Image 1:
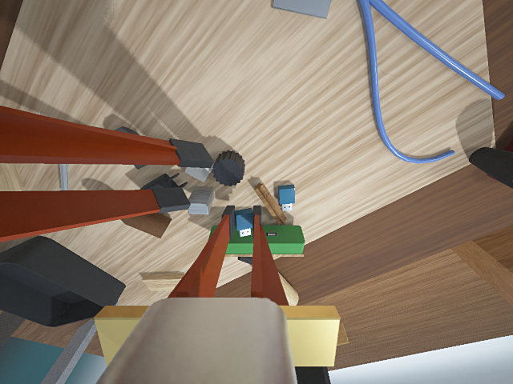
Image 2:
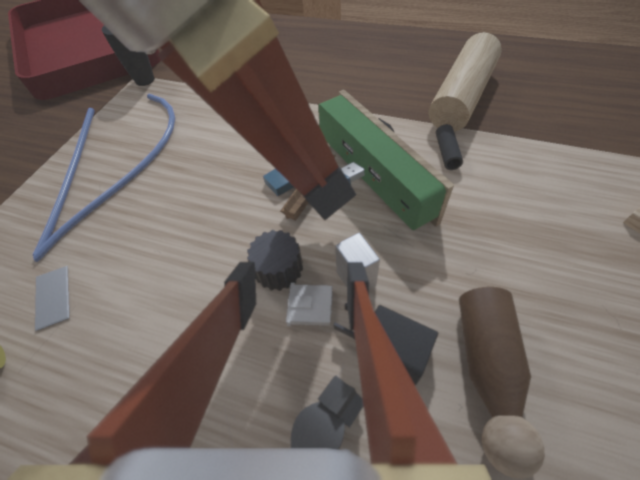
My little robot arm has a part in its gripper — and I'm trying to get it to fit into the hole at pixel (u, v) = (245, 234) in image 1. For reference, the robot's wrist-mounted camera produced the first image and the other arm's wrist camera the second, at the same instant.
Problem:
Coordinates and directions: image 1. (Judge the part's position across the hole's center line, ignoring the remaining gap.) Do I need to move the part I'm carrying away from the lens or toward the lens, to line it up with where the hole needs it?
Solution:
I need to move it away from the lens.

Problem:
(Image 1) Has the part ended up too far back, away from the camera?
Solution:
No

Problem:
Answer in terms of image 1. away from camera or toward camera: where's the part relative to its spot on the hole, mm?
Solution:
toward camera, 11.8 mm

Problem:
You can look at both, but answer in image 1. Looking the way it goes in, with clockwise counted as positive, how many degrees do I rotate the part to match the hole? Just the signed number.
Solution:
+16.3

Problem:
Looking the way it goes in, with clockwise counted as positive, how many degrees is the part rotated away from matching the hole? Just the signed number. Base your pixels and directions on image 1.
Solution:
-16.3

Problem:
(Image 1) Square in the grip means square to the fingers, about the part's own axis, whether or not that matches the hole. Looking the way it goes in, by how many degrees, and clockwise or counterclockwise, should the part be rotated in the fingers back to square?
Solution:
It should be rotated 16.3° clockwise back to square.

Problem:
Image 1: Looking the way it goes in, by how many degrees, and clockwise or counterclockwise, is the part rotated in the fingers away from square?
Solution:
It's rotated 16.3° counterclockwise away from square.
